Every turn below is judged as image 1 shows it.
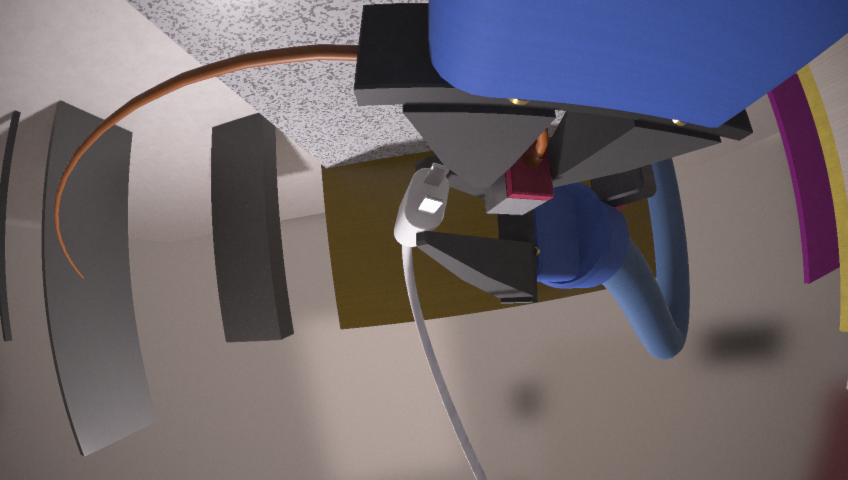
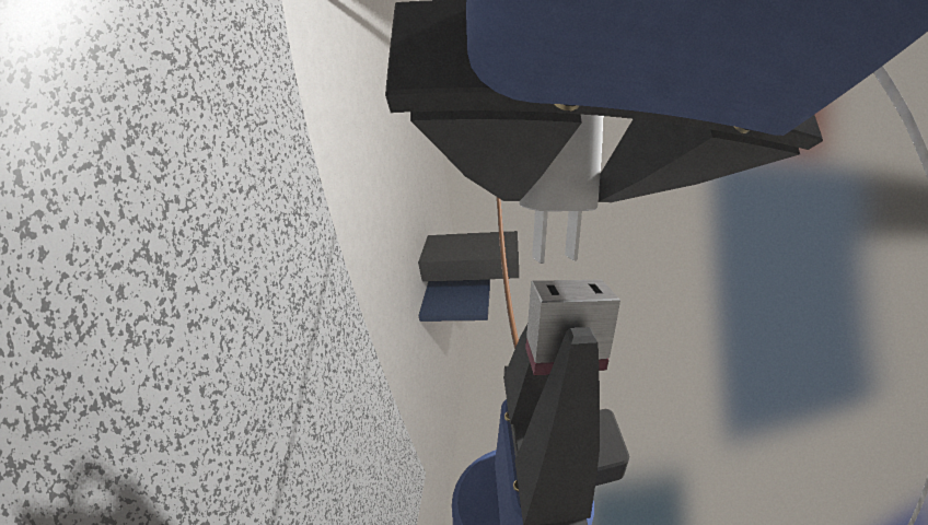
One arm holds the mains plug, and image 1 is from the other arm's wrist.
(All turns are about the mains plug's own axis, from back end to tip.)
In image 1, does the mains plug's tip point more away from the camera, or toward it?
Toward
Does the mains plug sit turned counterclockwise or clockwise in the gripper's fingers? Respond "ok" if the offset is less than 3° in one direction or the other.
Clockwise
